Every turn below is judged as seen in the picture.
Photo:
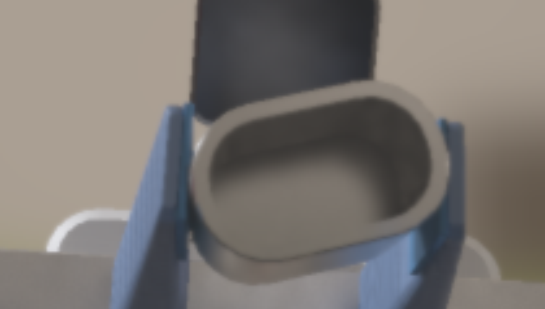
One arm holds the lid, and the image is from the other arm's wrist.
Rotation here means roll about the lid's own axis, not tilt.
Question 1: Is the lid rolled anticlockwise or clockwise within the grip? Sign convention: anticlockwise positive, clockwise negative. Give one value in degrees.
17
